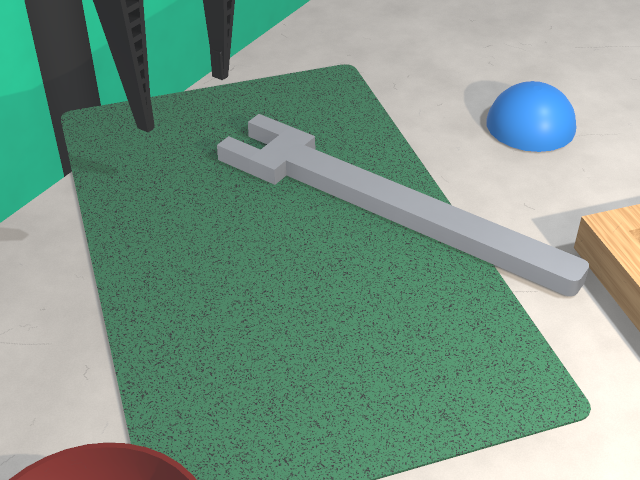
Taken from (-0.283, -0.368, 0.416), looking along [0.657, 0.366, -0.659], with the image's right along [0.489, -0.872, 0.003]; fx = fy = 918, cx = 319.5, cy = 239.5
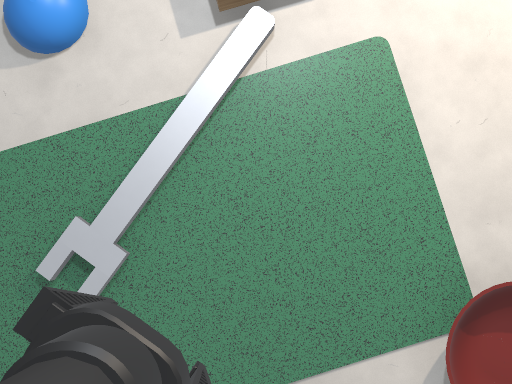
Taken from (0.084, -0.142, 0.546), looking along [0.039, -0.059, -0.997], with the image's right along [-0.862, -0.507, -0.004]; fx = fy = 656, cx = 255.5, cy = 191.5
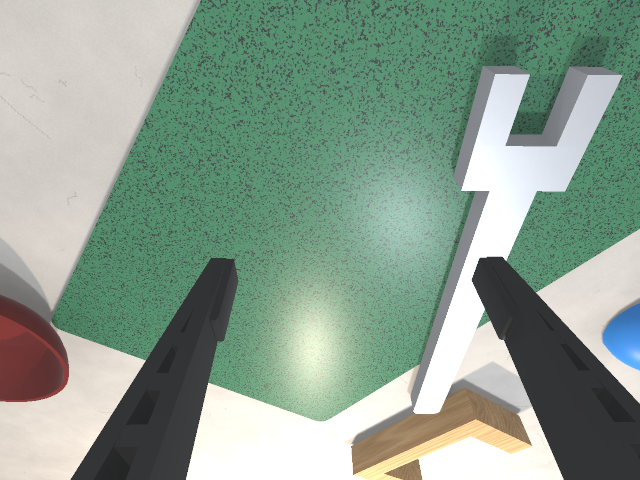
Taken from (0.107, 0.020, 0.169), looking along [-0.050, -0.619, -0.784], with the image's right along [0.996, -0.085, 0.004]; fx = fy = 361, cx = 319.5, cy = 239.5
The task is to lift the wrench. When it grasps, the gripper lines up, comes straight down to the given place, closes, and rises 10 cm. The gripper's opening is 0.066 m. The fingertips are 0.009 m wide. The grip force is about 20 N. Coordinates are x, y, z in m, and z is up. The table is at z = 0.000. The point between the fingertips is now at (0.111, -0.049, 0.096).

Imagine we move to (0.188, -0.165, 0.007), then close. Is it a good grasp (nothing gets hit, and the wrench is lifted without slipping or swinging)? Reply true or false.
true

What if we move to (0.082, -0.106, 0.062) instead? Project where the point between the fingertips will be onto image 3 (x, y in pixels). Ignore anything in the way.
(289, 313)

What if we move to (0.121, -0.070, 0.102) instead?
(391, 332)
